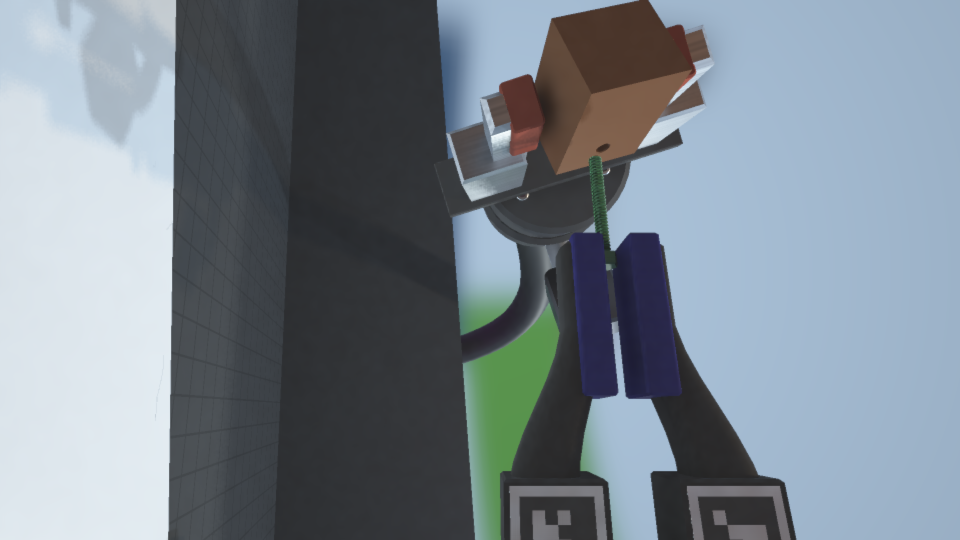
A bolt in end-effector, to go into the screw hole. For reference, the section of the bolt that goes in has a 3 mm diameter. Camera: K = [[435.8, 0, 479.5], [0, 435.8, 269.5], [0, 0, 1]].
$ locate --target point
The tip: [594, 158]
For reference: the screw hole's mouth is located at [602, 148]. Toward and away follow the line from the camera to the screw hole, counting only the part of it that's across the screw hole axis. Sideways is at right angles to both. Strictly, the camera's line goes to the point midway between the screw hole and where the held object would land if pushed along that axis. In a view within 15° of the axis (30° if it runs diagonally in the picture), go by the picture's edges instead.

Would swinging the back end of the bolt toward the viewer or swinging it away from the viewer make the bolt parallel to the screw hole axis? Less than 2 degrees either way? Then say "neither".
Away
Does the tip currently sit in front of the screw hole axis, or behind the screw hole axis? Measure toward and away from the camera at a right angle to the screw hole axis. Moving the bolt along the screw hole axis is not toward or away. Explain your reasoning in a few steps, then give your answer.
Tip at [594, 158], screw hole at [602, 148]
Gap along the axis ≈ 4.4 mm
Pushed straight in, it lands at [587, 143]
Its miss has a component of 12.0 px toward the viewer
Scale that way ≈ 1.81 px/mm
Offset = 12.0 / 1.81 = 6.6 mm
Answer: In front
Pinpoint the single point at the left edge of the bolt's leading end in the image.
[588, 160]
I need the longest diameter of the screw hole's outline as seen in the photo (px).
15 px
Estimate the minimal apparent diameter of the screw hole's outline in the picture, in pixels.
6 px
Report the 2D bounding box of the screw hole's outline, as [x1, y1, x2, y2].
[596, 143, 609, 152]
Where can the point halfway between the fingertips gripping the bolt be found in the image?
[606, 244]
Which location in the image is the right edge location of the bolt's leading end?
[601, 157]
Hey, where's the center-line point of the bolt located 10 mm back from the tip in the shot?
[598, 197]
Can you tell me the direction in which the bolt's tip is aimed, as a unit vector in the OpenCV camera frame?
[0.00, -0.94, 0.33]
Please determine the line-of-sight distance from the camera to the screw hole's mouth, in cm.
11.5 cm
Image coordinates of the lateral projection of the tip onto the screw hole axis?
[610, 163]
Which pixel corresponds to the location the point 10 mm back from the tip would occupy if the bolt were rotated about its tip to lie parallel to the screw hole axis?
[613, 195]
